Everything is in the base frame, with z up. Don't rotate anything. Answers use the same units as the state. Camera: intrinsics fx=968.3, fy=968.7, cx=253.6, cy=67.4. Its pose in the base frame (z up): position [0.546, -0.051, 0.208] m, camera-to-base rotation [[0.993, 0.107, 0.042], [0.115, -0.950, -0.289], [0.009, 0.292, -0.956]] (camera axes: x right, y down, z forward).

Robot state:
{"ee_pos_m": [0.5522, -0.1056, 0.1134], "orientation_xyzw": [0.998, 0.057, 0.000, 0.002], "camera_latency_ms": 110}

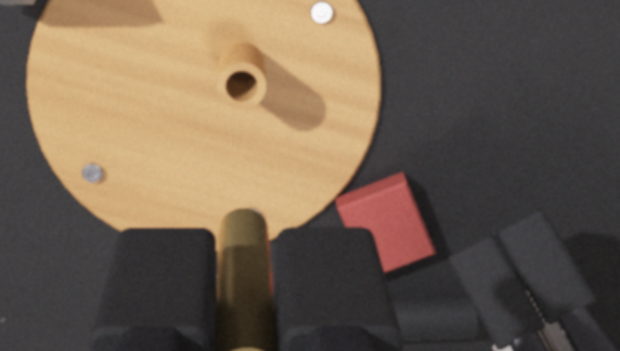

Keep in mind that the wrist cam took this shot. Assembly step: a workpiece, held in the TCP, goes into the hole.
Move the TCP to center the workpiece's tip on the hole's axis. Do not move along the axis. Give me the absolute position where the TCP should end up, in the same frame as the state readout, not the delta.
[0.5522, -0.1107, 0.1134]
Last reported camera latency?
110 ms
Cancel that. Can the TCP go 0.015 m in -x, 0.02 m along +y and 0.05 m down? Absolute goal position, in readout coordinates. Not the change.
[0.5372, -0.0856, 0.0634]
